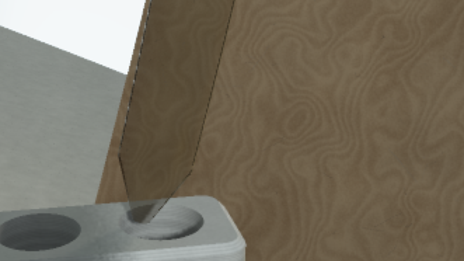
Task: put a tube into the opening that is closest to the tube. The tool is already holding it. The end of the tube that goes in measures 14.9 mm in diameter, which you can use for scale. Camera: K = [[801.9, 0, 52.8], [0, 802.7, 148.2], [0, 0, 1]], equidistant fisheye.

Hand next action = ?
Swing the tube's rear end 13.1° left and 6.7° away from the camera, pivoting on its tip. Shift the tube 4 mm right. Then slide it straight in.
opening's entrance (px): [161, 221]
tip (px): [141, 218]
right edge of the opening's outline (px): [203, 220]
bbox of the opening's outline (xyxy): [118, 203, 203, 240]
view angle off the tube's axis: 59.1°
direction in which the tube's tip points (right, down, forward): [-0.15, 0.88, 0.46]
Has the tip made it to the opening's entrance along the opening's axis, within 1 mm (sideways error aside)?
yes
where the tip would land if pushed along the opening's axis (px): [141, 221]
